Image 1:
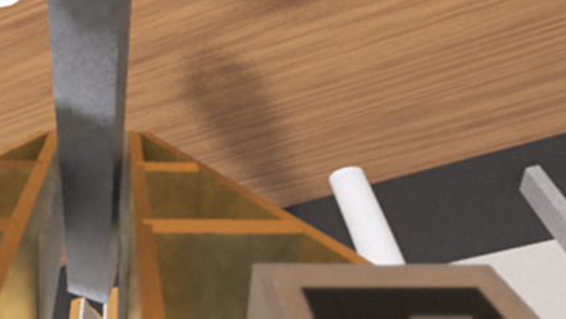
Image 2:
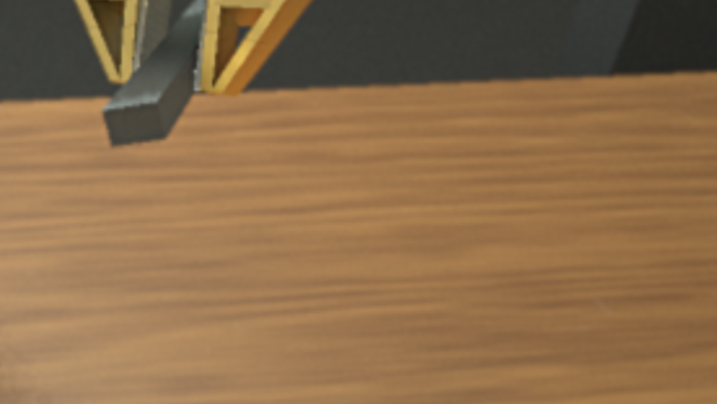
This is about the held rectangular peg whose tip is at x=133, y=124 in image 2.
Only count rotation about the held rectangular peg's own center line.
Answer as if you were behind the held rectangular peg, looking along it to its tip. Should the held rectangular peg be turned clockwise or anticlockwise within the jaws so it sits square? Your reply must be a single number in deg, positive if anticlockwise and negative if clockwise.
16

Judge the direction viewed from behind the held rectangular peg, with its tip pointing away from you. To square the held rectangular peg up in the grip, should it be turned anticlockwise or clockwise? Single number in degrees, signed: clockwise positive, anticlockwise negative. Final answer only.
-16

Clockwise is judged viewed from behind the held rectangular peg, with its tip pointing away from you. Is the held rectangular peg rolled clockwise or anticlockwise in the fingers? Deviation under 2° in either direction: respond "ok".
Clockwise
